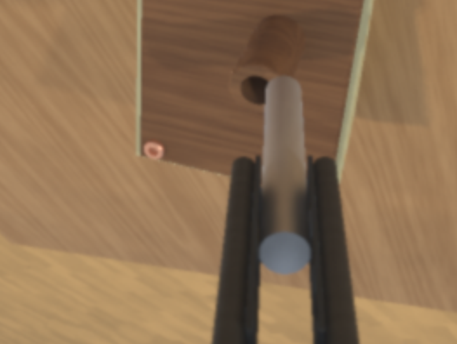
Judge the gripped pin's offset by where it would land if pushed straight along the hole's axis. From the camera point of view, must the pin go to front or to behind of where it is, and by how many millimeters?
To behind, 9 mm

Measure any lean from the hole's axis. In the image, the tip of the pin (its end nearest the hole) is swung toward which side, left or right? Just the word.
left

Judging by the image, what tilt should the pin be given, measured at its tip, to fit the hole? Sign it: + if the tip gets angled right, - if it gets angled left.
9°

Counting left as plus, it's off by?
-6 mm

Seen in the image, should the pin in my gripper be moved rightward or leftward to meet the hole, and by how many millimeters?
Leftward, 6 mm

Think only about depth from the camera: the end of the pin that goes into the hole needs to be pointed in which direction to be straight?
Toward the camera
